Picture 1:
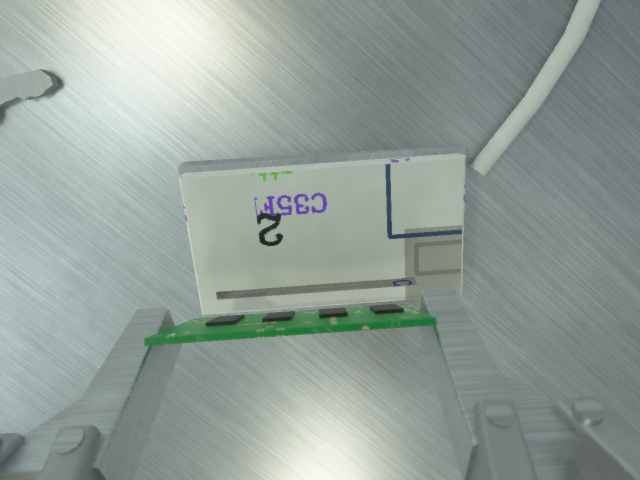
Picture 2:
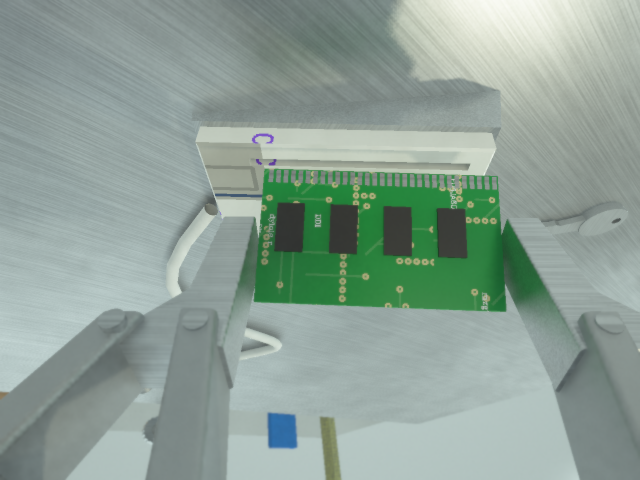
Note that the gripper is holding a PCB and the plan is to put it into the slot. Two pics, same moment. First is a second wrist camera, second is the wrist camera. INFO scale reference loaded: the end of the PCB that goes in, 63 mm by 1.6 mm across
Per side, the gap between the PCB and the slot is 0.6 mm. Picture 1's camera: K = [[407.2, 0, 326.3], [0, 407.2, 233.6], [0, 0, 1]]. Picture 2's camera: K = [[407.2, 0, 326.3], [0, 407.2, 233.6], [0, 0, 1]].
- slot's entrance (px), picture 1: [317, 288]
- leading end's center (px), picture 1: [300, 313]
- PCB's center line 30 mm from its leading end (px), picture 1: [293, 327]
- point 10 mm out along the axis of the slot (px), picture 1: [317, 302]
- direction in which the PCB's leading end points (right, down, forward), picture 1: [-0.01, 0.08, 1.00]
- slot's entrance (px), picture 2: [358, 164]
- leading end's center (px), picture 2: [380, 172]
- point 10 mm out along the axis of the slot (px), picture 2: [359, 190]
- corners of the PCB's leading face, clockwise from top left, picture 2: [268, 168], [493, 175], [491, 177], [269, 170]
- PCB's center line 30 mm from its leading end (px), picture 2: [379, 282]
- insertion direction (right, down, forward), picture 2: [0.03, -0.82, 0.57]
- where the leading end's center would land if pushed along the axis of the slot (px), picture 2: [379, 153]
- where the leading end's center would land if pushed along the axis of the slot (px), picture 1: [301, 302]
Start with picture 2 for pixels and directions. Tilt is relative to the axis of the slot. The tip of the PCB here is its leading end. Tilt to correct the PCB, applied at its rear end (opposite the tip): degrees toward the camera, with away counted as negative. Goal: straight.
21°
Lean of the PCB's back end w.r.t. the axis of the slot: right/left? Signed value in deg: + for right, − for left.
-3
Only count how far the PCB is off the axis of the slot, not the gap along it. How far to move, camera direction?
3.8 mm away from the camera.
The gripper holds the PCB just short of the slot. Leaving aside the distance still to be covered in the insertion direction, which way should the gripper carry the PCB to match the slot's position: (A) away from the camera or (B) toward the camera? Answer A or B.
A
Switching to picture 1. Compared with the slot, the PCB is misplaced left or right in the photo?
Left
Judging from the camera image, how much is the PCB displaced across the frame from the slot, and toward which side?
4.9 mm toward the left
